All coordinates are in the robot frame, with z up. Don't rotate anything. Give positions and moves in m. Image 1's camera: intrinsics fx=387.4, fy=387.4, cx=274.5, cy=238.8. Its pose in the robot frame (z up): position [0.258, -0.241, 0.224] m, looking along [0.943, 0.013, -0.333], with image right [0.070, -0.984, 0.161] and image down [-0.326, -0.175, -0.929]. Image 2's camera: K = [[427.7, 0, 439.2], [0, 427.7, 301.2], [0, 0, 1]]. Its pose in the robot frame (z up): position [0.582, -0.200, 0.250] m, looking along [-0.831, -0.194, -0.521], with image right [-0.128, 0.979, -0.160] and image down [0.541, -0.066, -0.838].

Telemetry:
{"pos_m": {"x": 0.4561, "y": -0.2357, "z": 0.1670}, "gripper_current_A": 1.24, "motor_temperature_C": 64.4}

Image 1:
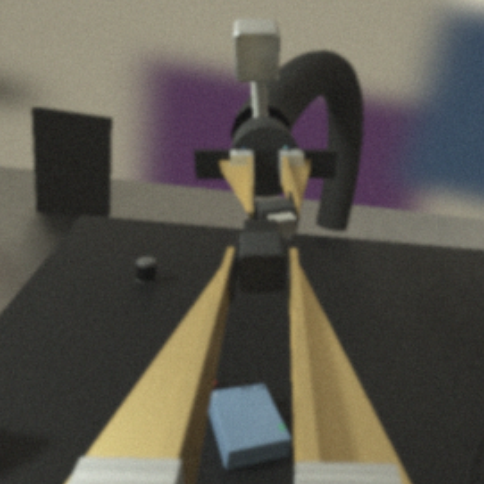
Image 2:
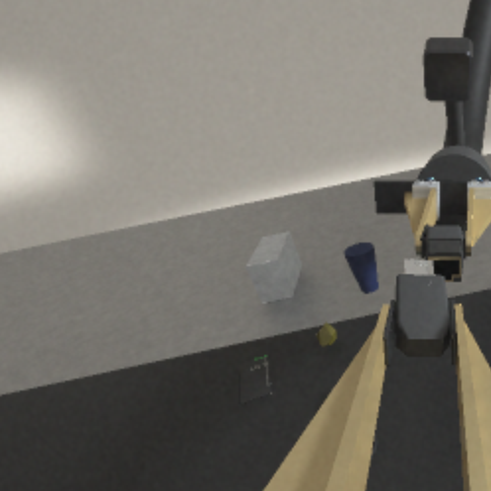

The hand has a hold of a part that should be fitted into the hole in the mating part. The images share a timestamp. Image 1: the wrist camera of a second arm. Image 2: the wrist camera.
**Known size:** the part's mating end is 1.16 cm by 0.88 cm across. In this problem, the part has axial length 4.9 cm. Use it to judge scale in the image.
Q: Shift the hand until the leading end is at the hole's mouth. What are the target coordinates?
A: {"x": 0.4524, "y": -0.2253, "z": 0.1634}
